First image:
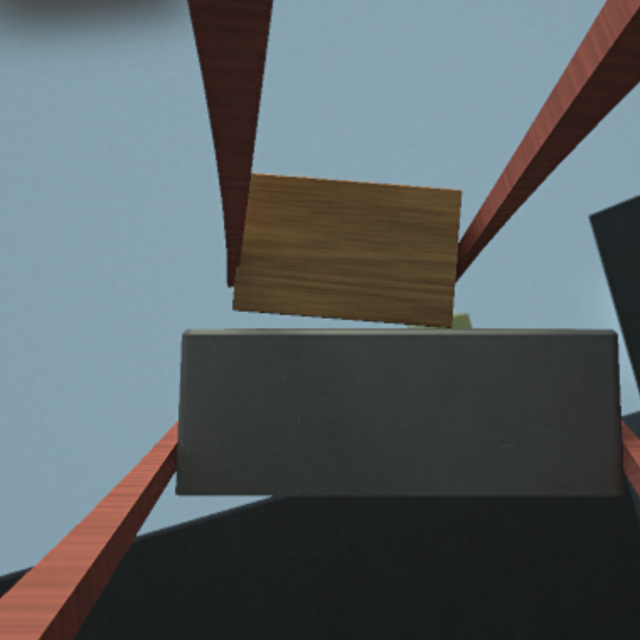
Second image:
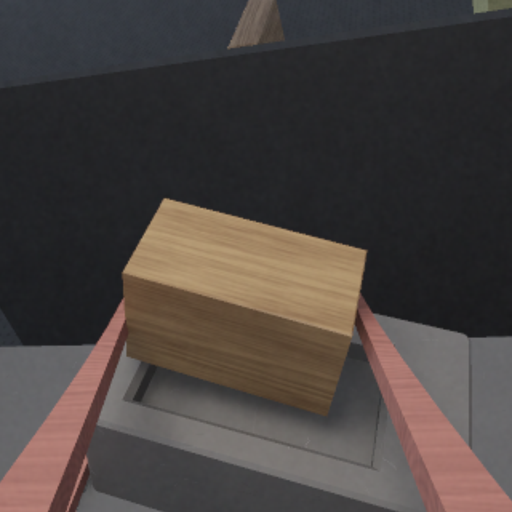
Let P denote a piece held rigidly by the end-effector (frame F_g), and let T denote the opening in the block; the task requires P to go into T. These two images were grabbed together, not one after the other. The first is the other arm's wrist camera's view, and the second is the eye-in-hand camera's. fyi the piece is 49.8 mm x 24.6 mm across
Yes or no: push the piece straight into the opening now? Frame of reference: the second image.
No. Tilt the piece's rear end 4° to the left and 4° further from the camera, pivoting on its leading end. Move the piece 7.1 mm to the right and 5.3 mm nearer to the camera. Then guide it straight in.
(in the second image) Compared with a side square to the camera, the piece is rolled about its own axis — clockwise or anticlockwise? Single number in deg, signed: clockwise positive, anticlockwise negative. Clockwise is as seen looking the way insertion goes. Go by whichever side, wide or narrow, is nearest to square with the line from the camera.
9
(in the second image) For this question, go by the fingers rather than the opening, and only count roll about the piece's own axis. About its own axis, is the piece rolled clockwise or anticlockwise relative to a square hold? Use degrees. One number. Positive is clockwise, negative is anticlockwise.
16
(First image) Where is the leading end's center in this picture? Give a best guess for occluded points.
(345, 317)
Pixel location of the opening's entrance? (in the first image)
(378, 328)
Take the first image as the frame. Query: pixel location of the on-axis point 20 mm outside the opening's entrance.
(378, 245)
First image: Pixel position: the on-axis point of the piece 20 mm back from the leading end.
(352, 236)
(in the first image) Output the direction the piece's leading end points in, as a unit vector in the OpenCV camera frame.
[-0.08, 0.99, -0.08]
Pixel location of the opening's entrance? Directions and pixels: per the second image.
(265, 370)
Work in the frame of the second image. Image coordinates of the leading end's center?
(238, 344)
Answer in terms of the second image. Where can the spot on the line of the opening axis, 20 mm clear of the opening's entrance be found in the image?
(269, 315)
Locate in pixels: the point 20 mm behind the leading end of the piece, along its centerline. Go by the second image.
(245, 293)
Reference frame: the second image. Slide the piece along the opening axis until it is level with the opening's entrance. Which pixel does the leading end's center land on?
(238, 351)
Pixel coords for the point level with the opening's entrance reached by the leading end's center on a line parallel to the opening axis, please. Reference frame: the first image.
(345, 328)
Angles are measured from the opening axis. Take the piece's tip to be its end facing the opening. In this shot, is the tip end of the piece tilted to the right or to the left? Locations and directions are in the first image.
It's tilted to the left.
